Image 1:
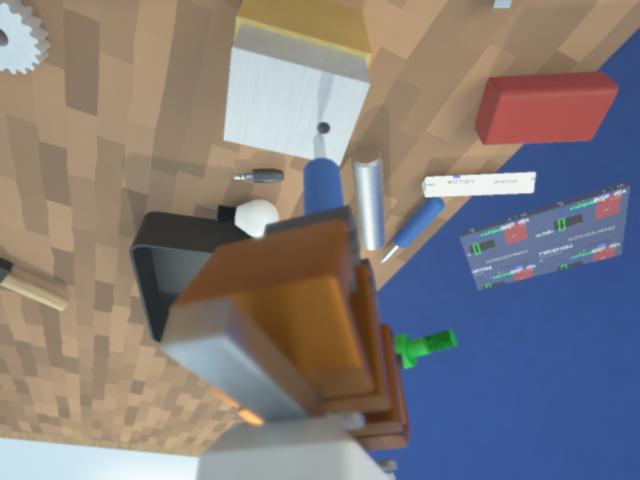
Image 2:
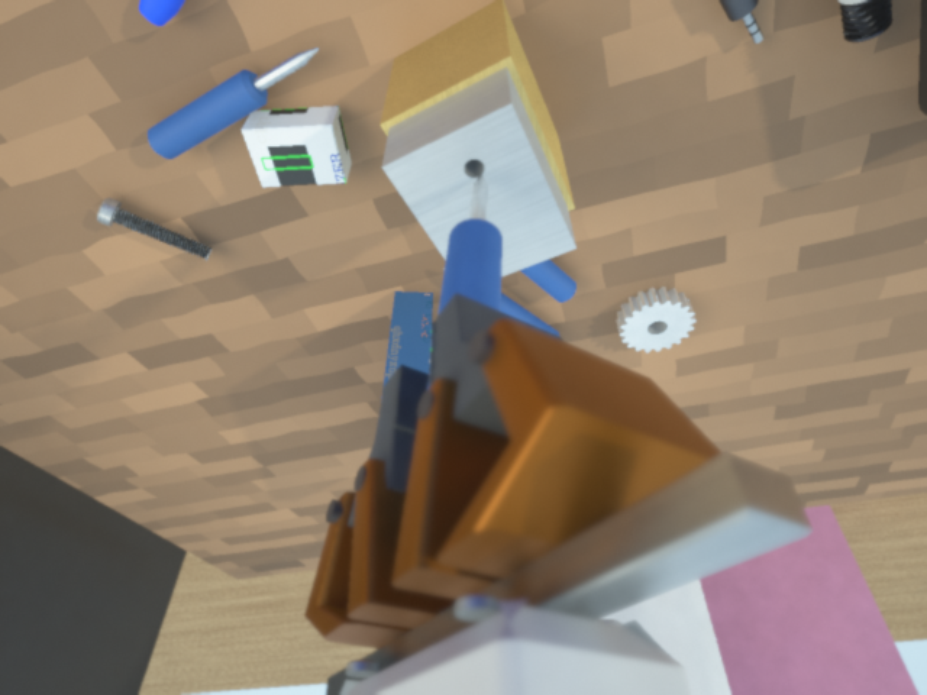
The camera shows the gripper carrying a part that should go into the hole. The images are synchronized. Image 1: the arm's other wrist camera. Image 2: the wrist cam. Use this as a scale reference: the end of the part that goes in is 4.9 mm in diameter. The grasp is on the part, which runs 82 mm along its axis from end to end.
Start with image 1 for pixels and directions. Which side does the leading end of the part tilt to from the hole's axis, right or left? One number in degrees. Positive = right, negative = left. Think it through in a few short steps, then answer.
Leading end at [318, 131]
50 mm back along its center line: [324, 207]
If it were straight, that would be at [317, 213]
The difference has a component of 6.2 px right
At about 2.99 px/mm, that's 6.2 / 2.99 = 2.1 mm
Its tail end leans asin(2.1 / 50) = 2° that way, so its leading end points left
Final answer: -2
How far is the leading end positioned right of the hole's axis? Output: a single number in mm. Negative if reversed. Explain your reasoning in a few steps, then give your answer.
Leading end at [318, 131], hole at [323, 128]
Gap along the axis ≈ 1.5 mm
Pushed straight in, it lands at [318, 129]
Its miss has a component of 5.3 px left
Scale that way ≈ 2.35 px/mm
Offset = 5.3 / 2.35 = 2.3 mm
Final answer: -2.3
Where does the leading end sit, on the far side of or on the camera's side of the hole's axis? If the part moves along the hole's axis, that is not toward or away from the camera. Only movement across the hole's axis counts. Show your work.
Image 1: leading end at [318, 131], hole at [323, 128]
Image 2: leading end at [481, 175], hole at [474, 168]
Let g be the gap along the axis, d the offset away from image 1's camera, and s the offset to the right in image 1
s ≈ -2.3 mm
In image 1 it looks 1.4 mm out along the axis: 0.53 g + 0.85 d + 0.01 s = 1.4
In image 2 it looks 1.8 mm out along the axis: 0.5 g - 0.56 d - 0.66 s = 1.8
Solving: g = 1.4 mm, d = 0.8 mm
Final answer: Far side
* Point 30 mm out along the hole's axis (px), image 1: [324, 172]
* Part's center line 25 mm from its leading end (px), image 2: [476, 227]
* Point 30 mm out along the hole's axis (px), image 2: [475, 231]
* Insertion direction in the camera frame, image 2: [0.00, -0.74, 0.67]
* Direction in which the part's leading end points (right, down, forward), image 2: [0.07, -0.75, 0.66]
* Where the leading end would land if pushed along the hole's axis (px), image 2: [481, 172]
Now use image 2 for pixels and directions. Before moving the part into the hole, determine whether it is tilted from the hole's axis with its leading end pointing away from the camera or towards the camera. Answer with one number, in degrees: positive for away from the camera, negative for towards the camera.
0
